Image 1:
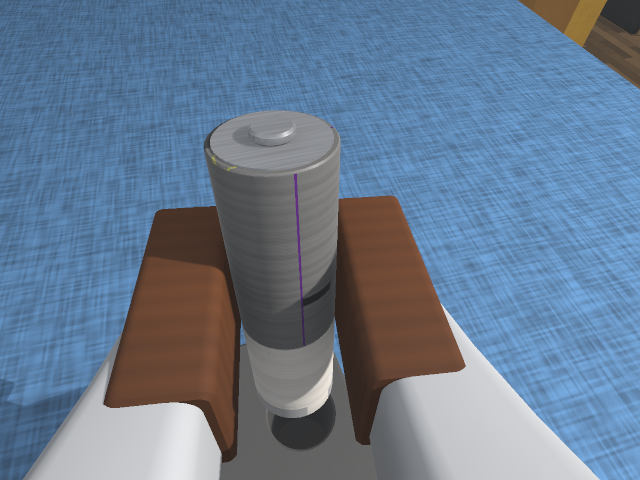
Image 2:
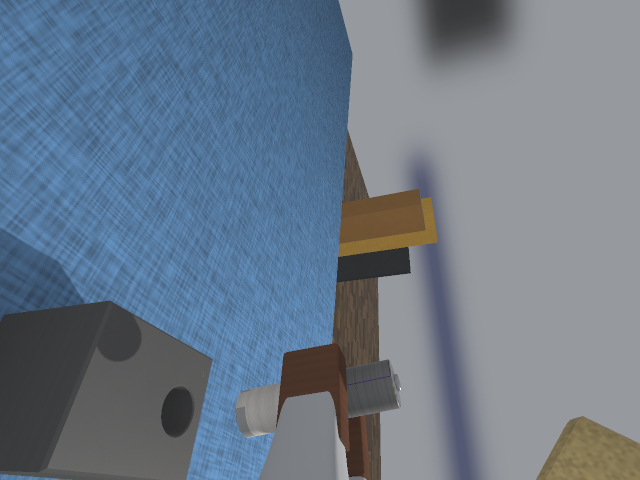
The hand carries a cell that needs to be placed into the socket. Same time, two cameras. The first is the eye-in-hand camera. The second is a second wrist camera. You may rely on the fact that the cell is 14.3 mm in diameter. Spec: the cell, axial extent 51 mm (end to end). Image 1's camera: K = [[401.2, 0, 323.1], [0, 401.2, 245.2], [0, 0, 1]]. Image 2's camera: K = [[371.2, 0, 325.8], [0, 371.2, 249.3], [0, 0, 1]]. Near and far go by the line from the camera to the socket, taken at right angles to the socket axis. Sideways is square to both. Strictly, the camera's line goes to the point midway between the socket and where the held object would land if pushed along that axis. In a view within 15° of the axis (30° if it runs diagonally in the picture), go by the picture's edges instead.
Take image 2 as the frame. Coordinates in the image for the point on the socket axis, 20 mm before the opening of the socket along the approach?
[227, 409]

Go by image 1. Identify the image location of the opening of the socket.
[300, 412]

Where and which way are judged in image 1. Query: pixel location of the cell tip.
[294, 381]

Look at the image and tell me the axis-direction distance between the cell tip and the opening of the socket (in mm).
27.9 mm

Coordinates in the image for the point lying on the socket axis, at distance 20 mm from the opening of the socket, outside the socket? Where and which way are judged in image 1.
[299, 384]

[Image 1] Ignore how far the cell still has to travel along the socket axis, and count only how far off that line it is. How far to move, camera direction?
2.2 mm away from the camera.

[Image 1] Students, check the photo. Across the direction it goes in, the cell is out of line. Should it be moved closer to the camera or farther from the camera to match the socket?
Farther

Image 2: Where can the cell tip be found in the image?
[245, 413]

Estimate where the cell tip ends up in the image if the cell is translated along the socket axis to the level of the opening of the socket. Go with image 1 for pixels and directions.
[297, 422]

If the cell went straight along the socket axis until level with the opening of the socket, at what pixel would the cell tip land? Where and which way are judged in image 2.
[174, 415]

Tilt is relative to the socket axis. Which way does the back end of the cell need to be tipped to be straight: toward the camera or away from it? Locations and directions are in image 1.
The back end needs to be tipped toward the camera.

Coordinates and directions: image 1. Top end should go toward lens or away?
toward

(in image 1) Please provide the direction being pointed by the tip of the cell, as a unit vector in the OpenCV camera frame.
[0.00, 0.74, 0.67]

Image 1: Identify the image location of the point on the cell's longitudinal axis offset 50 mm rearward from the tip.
[272, 136]

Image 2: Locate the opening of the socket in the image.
[178, 410]

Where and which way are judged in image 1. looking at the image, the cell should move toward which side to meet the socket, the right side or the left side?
the right side

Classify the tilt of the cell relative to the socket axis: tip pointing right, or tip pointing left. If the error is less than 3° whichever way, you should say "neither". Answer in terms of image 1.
neither

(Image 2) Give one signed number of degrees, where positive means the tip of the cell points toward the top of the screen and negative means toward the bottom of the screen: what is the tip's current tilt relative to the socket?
-8.9

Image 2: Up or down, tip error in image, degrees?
Down 8.9°

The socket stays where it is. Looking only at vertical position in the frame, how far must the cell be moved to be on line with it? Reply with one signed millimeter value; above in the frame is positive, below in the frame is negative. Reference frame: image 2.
+1.4 mm

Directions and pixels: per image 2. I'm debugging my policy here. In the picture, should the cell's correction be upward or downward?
Upward
